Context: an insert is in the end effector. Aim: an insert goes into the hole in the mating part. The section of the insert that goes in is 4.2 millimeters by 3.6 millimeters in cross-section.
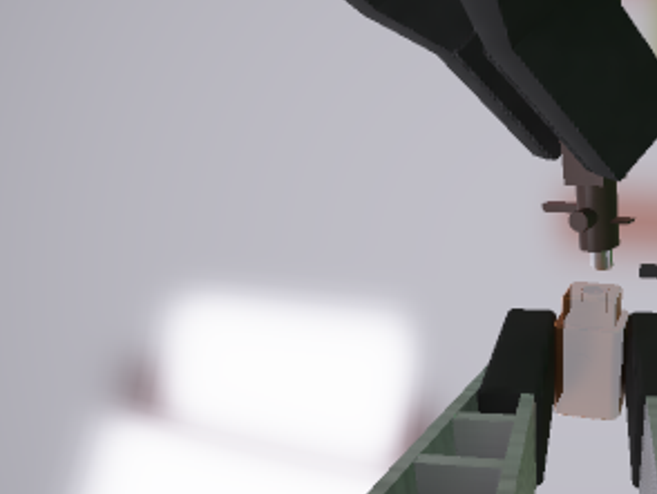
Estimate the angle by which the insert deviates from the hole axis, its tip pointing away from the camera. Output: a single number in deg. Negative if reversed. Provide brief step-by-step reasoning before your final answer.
Tip at x=601, y=268
10 mm back along its center line: x=598, y=217
If it were straight, that would be at x=602, y=217
The difference has a component of 0.2 px away from the camera
At about 1.25 px/mm, that's 0.2 / 1.25 = 0.2 mm
Its rear end leans asin(0.2 / 10) = 1° that way, so its tip points toward the camera
So: -1

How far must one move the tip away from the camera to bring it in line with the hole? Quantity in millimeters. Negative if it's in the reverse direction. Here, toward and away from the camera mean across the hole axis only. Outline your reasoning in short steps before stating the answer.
Tip at x=601, y=268, hole at x=593, y=289
Gap along the axis ≈ 2.1 mm
Pushed straight in, it lands at x=600, y=279
Its miss has a component of 11.1 px away from the camera
Scale that way ≈ 1.78 px/mm
Offset = 11.1 / 1.78 = 6.2 mm
So: -6.2

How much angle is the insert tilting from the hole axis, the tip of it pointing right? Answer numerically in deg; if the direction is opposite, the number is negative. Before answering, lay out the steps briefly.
Tip at x=601, y=268
10 mm back along its center line: x=598, y=217
If it were straight, that would be at x=602, y=217
The difference has a component of 4.1 px left
At about 5.34 px/mm, that's 4.1 / 5.34 = 0.8 mm
Its rear end leans asin(0.8 / 10) = 5° that way, so its tip points right
So: +5

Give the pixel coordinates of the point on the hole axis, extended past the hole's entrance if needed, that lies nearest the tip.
x=593, y=279

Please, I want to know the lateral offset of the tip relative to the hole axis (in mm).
6.4 mm

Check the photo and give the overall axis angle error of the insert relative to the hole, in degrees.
5°
